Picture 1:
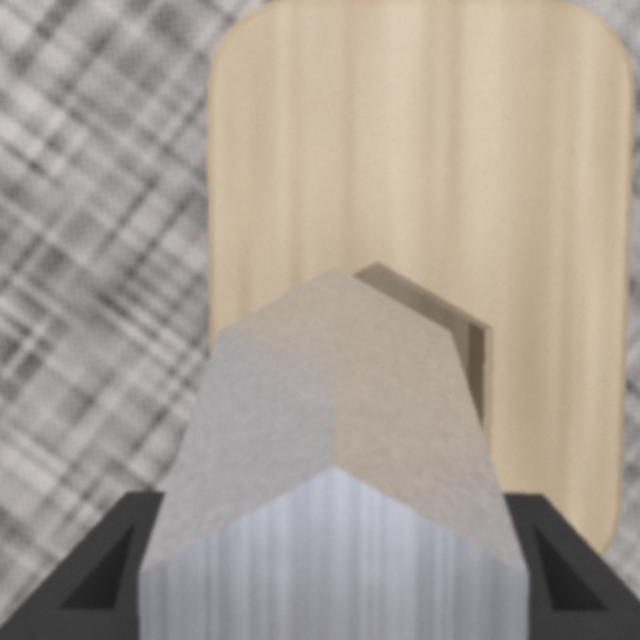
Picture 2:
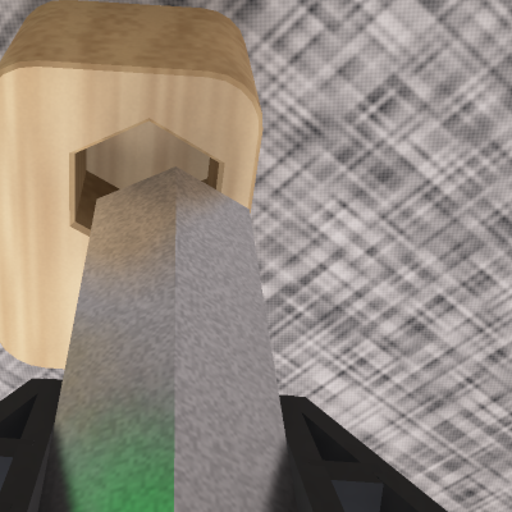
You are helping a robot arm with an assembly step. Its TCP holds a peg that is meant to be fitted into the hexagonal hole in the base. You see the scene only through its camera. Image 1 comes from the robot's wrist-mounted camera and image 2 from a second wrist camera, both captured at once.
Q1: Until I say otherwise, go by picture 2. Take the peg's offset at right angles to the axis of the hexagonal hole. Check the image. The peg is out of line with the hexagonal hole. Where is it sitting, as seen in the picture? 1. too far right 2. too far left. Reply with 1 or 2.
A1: 1
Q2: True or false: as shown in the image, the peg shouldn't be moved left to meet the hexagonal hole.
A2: False
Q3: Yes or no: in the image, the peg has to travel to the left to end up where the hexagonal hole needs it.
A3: Yes
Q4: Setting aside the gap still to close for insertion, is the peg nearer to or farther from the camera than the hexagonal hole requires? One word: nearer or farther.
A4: farther
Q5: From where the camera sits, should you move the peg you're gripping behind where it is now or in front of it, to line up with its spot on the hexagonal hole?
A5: In front
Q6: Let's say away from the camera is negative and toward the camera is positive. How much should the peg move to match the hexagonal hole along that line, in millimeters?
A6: +3.1 mm
